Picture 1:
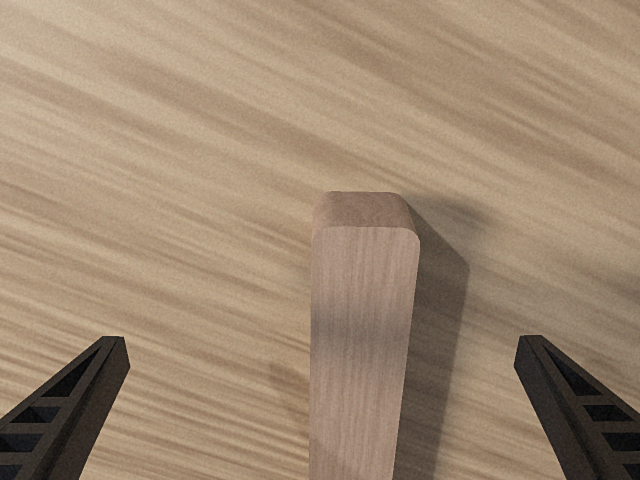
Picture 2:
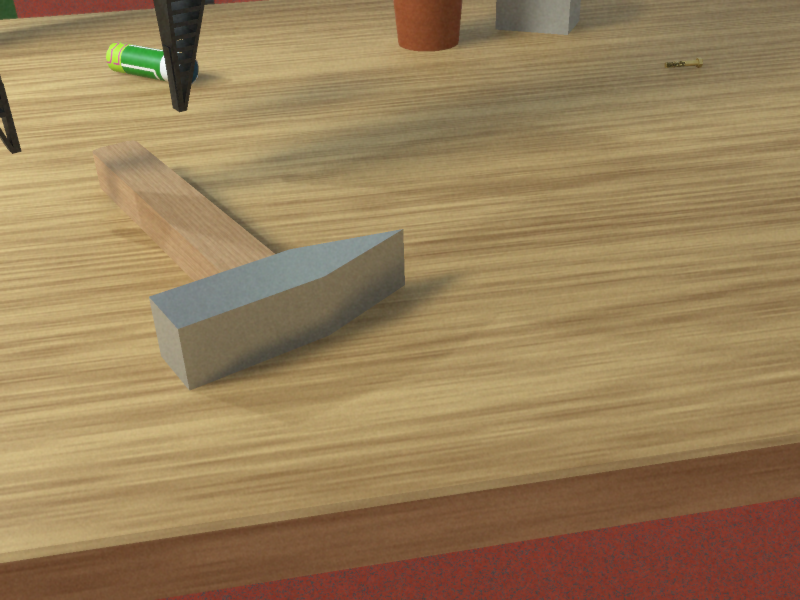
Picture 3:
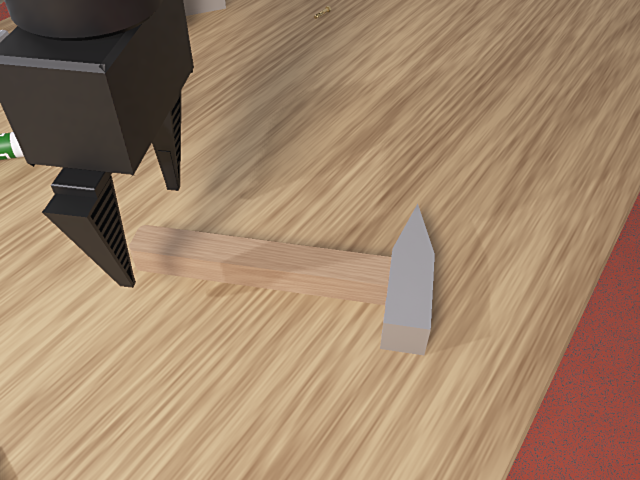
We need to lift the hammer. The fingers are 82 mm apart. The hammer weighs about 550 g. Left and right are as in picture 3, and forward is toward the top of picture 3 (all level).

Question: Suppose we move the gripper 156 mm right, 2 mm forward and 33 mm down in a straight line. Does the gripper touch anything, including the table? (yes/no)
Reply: yes
